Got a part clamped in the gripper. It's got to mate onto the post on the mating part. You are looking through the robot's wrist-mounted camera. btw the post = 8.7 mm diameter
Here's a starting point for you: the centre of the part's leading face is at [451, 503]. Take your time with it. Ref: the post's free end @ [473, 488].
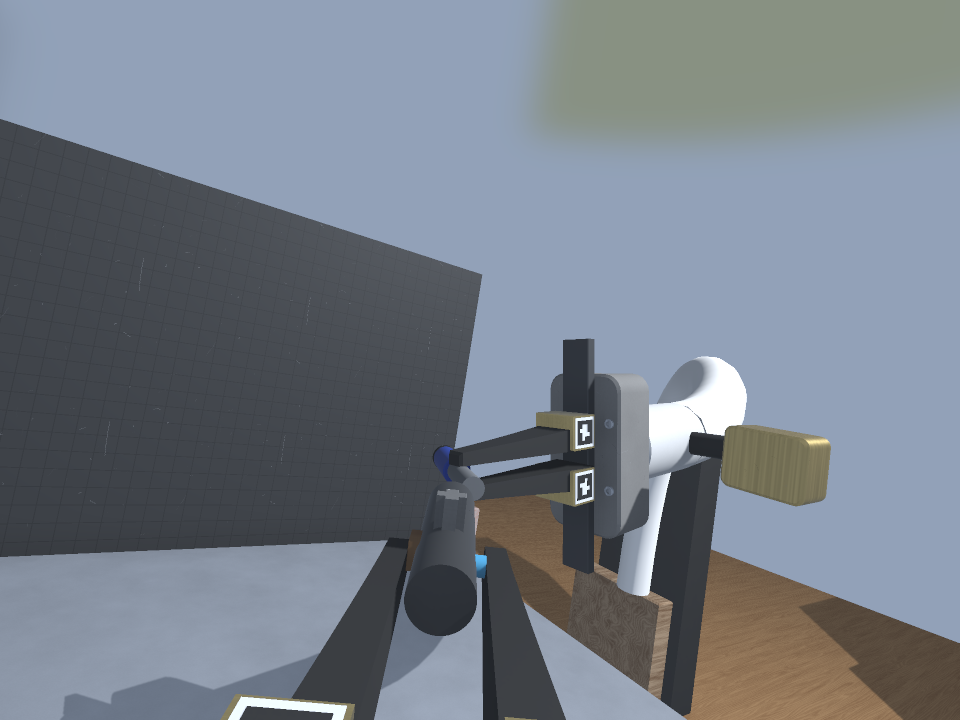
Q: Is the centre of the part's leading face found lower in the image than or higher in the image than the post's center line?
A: Lower

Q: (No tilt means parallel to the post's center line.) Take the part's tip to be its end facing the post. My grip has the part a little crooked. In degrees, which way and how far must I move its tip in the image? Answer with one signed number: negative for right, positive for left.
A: 9.4°

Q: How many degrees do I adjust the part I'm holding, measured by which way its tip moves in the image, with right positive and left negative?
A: -9.4°

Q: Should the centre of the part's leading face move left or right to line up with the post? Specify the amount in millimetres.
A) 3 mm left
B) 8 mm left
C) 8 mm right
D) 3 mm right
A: C

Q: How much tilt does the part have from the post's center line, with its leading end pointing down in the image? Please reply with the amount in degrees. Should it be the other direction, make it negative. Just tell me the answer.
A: -6.4

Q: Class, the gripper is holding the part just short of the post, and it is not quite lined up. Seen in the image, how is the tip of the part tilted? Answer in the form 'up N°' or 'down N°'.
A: up 6.4°

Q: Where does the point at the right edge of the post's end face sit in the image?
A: [484, 488]

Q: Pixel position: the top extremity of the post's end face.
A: [473, 476]

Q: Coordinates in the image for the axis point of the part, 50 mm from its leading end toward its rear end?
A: [443, 571]

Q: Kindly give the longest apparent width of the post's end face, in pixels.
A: 25 px

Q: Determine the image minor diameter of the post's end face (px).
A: 23 px

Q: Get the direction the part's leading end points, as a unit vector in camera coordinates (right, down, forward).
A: [-0.02, -0.04, 1.00]

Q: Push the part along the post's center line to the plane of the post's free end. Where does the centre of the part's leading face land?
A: [450, 502]
